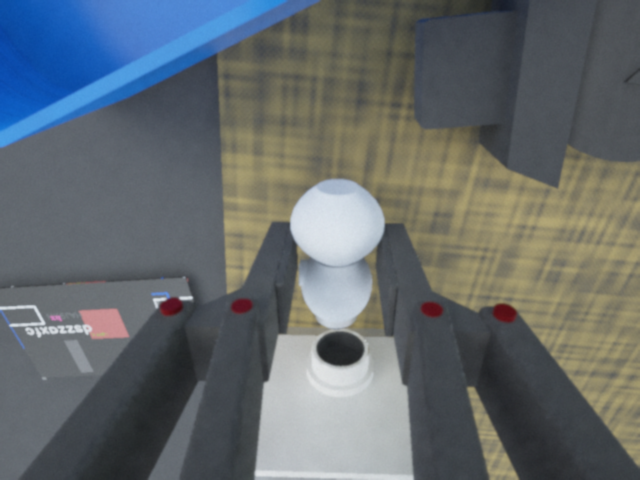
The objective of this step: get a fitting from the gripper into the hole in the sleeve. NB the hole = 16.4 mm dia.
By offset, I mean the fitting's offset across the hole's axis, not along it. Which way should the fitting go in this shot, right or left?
It should go right.
